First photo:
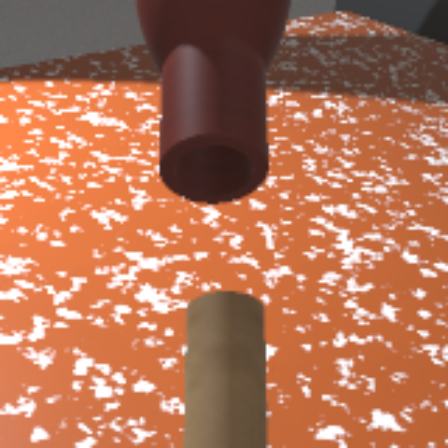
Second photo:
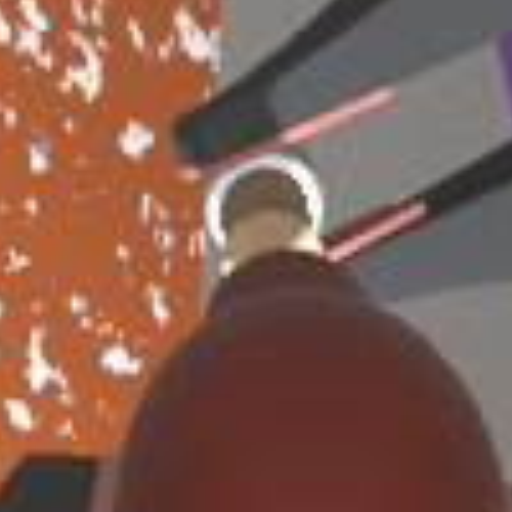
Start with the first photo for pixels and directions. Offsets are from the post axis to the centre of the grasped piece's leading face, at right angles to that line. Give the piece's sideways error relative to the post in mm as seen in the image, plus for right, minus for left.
-1.7 mm
